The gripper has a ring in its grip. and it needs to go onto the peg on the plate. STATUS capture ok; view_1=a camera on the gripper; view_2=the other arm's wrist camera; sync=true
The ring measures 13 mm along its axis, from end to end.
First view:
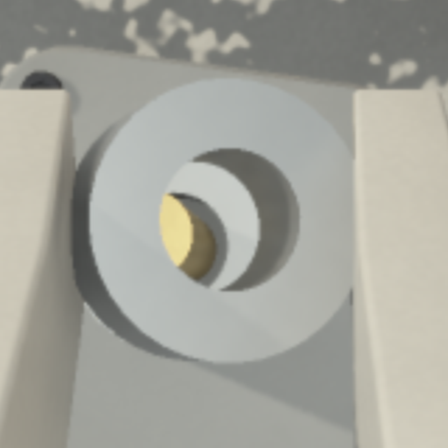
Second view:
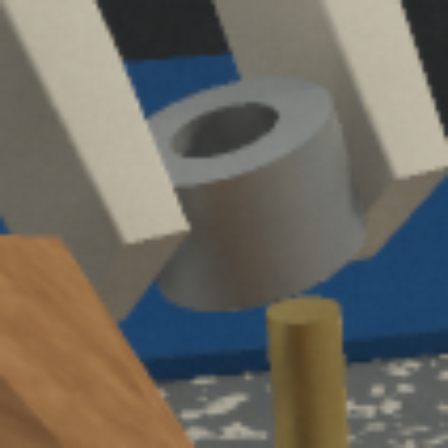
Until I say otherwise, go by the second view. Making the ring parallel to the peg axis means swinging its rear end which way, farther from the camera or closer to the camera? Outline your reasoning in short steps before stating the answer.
If it were straight, the ring would be seen about 71° from end-on
It's seen about 64° from end-on
Its rear end leans 71 - 64 = 7° closer to the camera, so its leading end points farther from the camera
Final answer: Farther
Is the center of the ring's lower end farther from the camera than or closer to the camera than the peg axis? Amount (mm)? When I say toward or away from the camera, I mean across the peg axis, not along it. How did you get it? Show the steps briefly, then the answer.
Leading end at [263, 254], peg at [303, 309]
Gap along the axis ≈ 6.7 mm
Pushed straight on, it lands at [267, 320]
Its miss has a component of 8.1 px closer to the camera
Scale that way ≈ 3.64 px/mm
Offset = 8.1 / 3.64 = 2.2 mm
Final answer: 2.2 mm closer
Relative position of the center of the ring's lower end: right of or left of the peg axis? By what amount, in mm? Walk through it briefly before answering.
Leading end at [263, 254], peg at [303, 309]
Gap along the axis ≈ 6.7 mm
Pushed straight on, it lands at [267, 320]
Its miss has a component of 36.1 px left
Scale that way ≈ 10.23 px/mm
Offset = 36.1 / 10.23 = 3.5 mm
Final answer: 3.5 mm left
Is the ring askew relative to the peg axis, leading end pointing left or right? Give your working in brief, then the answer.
Leading end at [263, 254]
10 mm back along its center line: [234, 163]
If it were straight, that would be at [255, 154]
The difference has a component of 22.2 px left
At about 10.59 px/mm, that's 22.2 / 10.59 = 2.1 mm
Its rear end leans asin(2.1 / 10) = 12° that way, so its leading end points right
Final answer: Right
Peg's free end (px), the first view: [147, 234]
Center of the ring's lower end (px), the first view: [194, 228]
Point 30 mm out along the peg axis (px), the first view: [117, 220]
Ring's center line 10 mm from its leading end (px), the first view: [220, 222]
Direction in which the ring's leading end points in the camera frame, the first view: [-0.25, 0.08, 0.97]
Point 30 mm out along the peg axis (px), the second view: [283, 7]
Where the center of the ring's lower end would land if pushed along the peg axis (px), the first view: [198, 230]
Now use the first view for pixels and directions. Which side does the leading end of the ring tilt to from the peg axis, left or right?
Left
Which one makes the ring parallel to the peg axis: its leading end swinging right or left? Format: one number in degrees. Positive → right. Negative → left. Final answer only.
14
